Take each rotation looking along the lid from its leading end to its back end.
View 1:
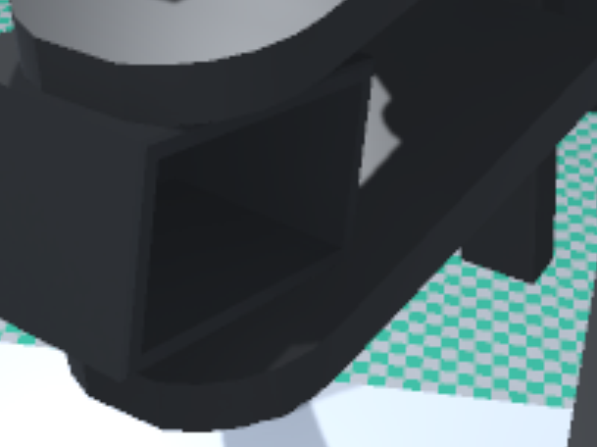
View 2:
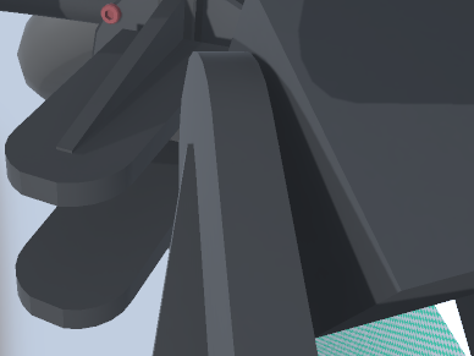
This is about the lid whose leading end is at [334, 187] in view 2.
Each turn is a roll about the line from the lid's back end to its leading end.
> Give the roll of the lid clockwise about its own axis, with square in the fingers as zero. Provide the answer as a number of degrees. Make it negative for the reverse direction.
+15.0

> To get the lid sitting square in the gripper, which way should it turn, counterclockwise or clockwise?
Counterclockwise
